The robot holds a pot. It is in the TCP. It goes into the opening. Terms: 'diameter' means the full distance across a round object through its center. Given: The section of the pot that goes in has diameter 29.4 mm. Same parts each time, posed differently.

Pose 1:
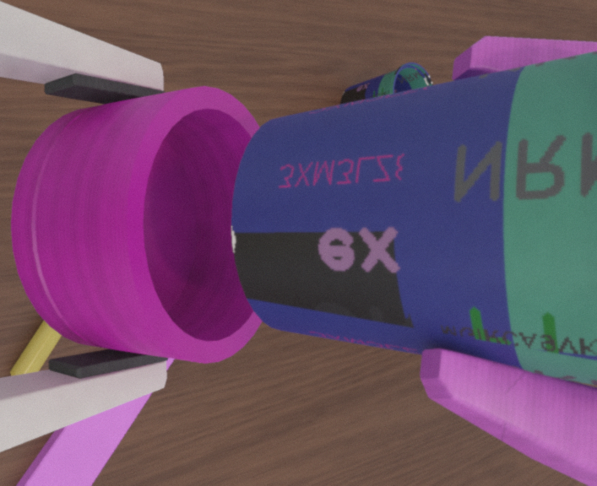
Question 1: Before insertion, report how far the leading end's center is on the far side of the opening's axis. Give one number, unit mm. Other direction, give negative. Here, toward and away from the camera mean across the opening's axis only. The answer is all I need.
0
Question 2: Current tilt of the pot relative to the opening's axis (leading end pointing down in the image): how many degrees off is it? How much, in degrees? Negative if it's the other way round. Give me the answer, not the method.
0
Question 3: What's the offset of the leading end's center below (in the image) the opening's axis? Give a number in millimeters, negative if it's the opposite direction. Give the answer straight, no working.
0
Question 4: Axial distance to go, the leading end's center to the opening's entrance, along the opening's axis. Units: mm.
12 mm

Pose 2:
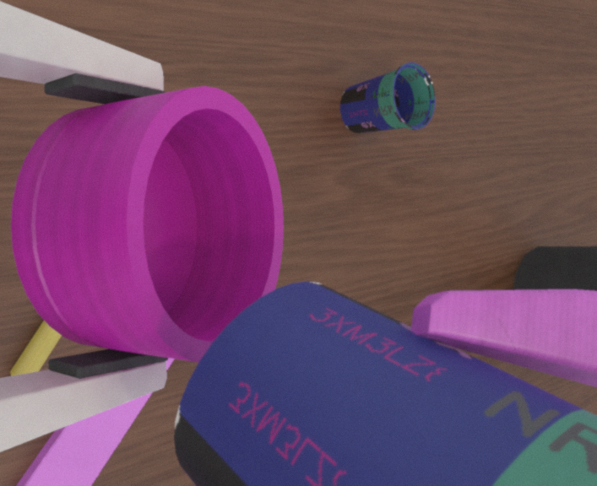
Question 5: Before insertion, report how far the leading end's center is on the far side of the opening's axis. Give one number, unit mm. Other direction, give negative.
-6
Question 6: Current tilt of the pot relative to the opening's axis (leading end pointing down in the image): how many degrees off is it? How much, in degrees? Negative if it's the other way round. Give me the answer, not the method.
-24
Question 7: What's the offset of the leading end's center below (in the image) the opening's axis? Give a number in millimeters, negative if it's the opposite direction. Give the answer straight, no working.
22
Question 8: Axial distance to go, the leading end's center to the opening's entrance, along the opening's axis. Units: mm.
13 mm

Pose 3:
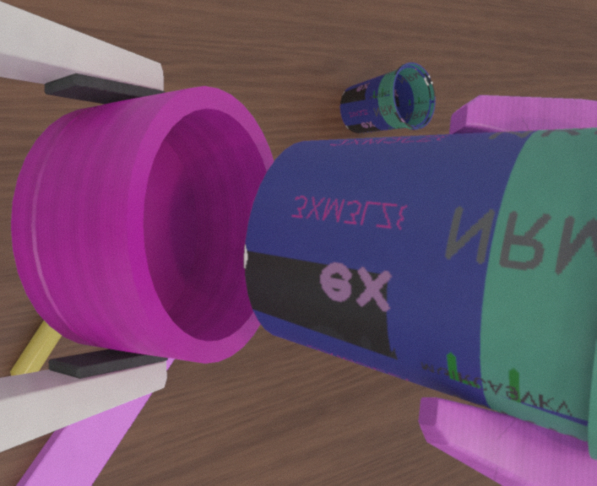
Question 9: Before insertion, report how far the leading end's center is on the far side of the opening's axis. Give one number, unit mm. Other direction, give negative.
7
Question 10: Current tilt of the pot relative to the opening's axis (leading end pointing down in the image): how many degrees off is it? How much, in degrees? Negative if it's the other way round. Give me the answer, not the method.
-7
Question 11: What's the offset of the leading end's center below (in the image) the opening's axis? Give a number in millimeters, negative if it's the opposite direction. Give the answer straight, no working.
2
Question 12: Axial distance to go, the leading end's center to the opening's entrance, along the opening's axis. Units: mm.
10 mm

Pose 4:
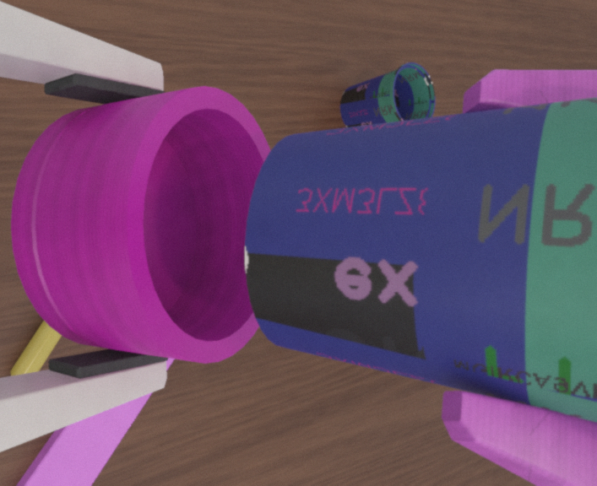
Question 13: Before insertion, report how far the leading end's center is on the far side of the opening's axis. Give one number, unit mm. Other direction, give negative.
0
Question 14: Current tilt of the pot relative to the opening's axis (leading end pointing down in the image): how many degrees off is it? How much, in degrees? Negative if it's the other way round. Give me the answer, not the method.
-3
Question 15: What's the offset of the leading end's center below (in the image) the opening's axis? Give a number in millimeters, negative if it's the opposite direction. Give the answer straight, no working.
2
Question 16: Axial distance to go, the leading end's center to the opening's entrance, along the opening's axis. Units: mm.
13 mm

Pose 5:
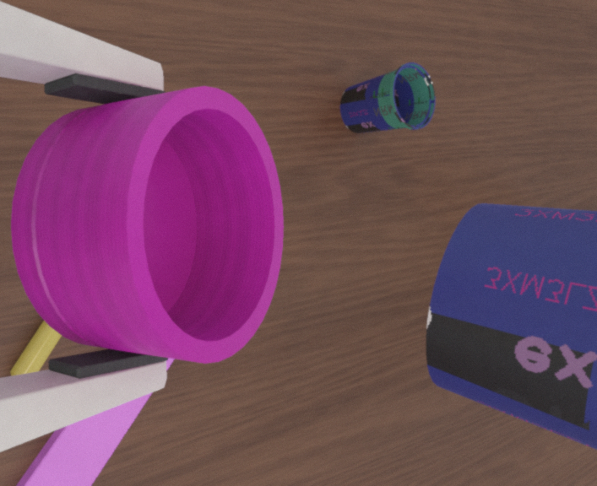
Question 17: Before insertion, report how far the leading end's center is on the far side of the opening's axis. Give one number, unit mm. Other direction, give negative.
27
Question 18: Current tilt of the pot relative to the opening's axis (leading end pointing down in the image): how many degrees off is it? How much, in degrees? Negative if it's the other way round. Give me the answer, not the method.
-10
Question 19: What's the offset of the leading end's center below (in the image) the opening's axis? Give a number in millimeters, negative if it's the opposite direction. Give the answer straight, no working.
10
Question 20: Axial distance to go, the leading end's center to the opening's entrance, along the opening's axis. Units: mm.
28 mm

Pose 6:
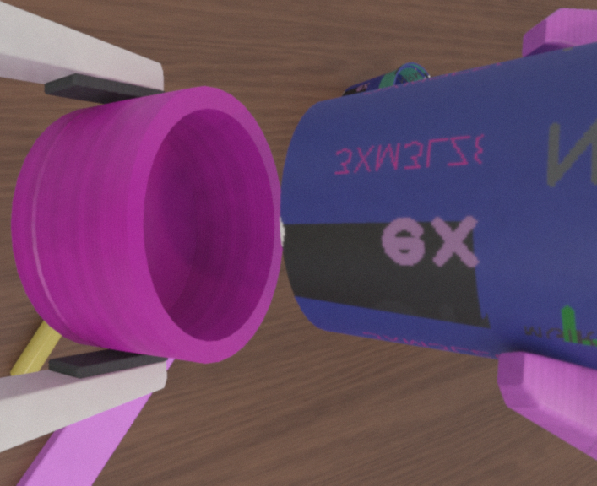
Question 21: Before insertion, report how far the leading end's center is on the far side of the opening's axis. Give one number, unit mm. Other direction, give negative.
-2
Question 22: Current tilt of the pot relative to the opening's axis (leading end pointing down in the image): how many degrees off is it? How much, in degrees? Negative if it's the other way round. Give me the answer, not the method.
0
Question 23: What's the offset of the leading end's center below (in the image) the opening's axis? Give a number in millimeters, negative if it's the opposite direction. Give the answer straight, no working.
-1
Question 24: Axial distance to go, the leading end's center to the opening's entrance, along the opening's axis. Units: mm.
19 mm

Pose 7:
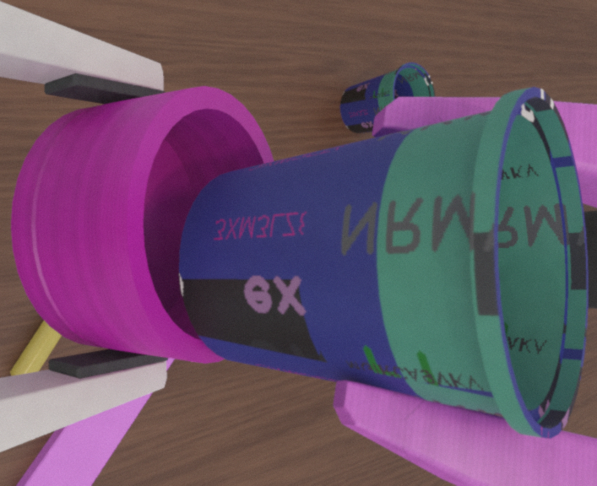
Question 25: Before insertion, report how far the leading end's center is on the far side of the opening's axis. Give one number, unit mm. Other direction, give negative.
5
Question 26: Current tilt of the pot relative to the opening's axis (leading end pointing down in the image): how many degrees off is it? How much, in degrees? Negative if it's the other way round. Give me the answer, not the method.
2
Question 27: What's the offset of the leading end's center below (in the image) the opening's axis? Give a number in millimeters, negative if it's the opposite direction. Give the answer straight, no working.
6
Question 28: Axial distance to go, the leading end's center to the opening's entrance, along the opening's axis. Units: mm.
2 mm

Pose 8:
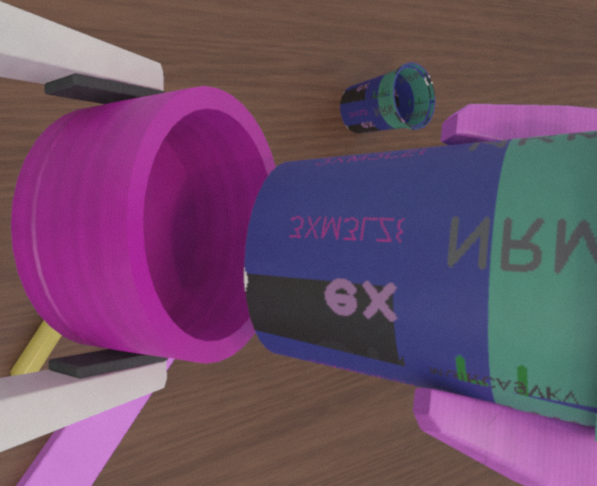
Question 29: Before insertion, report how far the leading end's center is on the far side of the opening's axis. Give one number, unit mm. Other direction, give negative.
8
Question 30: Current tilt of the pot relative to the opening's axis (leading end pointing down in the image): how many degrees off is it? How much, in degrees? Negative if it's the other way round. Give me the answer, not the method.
-2
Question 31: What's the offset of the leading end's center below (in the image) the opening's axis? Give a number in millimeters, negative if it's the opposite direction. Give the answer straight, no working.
5
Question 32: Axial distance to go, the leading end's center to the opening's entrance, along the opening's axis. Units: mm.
8 mm
